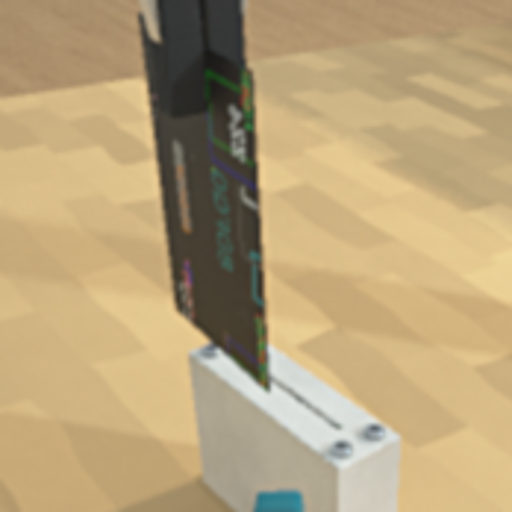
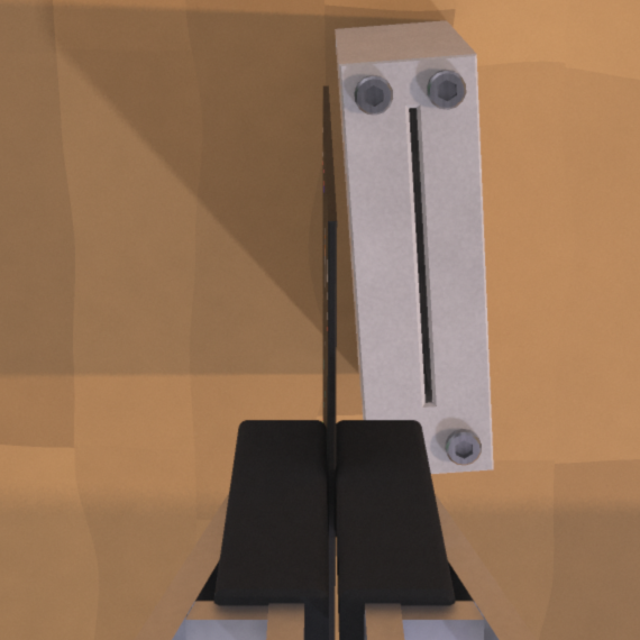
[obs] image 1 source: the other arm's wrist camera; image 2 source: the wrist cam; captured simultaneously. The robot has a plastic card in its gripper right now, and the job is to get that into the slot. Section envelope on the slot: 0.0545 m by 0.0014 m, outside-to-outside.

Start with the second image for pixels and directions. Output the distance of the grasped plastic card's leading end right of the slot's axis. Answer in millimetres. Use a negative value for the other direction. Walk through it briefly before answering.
Leading end at (325, 250), slot at (421, 261)
Gap along the axis ≈ 16.6 mm
Pushed straight in, it lands at (324, 225)
Its miss has a component of 89.8 px left
Scale that way ≈ 5.67 px/mm
Offset = 89.8 / 5.67 = 15.8 mm
=> -15.8

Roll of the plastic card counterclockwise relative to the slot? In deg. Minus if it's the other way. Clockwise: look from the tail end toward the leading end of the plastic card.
-4

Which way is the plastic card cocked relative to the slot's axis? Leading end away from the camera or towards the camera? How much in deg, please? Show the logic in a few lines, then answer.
Leading end at (325, 250)
50 mm back along its center line: (328, 354)
If it were straight, that would be at (328, 351)
The difference has a component of 2.8 px away from the camera
At about 7.31 px/mm, that's 2.8 / 7.31 = 0.4 mm
Its tail end leans asin(0.4 / 50) = 0° that way
=> 0 deg

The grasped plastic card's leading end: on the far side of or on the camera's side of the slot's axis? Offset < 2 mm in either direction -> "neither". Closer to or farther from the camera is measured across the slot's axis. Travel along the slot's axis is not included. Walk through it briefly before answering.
The second image: leading end at (325, 250), slot at (421, 261)
The first image: leading end at (220, 349), slot at (284, 386)
Let g be the gap along the axis, d the offset away from the second image's camera, and s the offset to the right in the second image
s ≈ -15.8 mm
In the second image it looks -5.9 mm out along the axis: 0.28 g + 0.95 d + 0.11 s = -5.9
In the first image it looks 11.8 mm out along the axis: 0.82 g - 0.44 d + 0.37 s = 11.8
Solving: g = 16.6 mm, d = -9.3 mm
=> camera's side

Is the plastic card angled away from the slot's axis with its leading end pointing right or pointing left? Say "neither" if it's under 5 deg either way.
neither
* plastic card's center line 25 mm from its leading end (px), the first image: (213, 272)
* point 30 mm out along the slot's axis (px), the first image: (280, 302)
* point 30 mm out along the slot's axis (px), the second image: (435, 312)
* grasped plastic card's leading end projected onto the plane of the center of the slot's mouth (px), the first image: (224, 395)
